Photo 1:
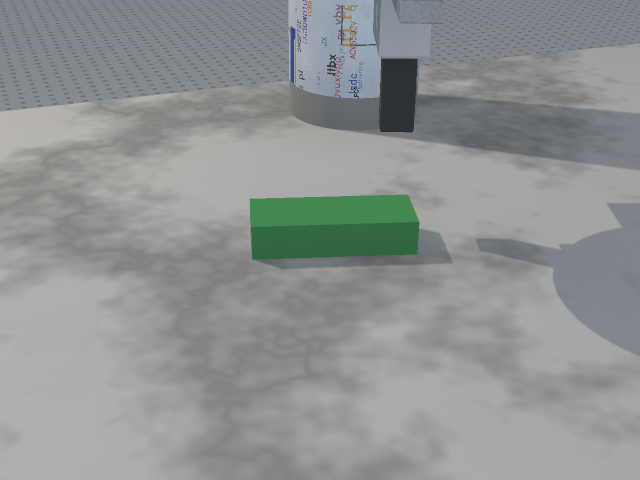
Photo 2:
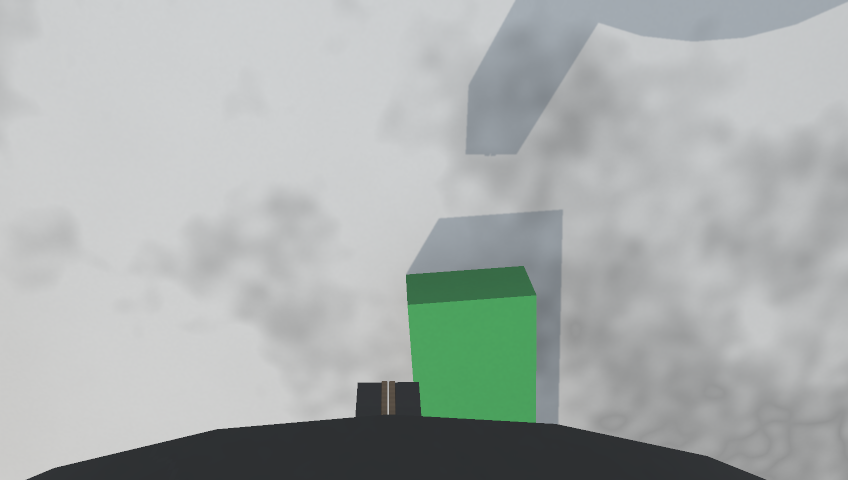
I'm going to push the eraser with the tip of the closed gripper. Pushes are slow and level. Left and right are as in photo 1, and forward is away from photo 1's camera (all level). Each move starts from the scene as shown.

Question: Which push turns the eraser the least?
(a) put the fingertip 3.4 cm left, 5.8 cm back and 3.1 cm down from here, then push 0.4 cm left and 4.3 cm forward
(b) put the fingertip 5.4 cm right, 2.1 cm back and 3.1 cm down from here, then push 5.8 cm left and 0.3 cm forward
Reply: (b)

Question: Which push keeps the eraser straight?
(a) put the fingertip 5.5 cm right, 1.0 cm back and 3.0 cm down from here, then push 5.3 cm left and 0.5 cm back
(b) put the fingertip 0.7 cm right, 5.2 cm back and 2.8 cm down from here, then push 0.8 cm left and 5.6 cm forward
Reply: (a)

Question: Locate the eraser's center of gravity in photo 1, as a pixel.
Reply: (332, 226)

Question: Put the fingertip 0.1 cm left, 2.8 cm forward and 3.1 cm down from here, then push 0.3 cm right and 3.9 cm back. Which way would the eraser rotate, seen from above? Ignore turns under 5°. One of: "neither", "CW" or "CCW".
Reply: CW

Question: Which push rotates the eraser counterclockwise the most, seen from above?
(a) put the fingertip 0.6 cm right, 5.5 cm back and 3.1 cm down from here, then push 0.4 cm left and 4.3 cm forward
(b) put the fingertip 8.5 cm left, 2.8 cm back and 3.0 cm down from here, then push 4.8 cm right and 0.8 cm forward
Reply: (a)

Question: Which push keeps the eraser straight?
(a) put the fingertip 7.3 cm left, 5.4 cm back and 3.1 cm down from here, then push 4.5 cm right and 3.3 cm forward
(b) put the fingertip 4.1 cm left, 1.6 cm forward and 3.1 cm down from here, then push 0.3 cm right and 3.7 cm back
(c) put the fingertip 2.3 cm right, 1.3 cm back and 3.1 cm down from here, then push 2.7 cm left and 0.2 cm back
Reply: (c)

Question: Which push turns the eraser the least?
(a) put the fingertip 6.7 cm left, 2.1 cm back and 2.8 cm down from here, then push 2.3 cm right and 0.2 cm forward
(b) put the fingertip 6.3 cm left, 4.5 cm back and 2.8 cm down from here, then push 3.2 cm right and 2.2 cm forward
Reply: (a)

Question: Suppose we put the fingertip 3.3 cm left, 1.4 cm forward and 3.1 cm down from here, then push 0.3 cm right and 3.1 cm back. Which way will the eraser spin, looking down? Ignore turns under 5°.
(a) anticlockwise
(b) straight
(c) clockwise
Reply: a

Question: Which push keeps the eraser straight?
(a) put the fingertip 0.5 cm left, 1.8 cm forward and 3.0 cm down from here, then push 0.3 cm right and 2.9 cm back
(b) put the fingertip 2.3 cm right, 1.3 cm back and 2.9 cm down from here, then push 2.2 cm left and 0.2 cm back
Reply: (b)
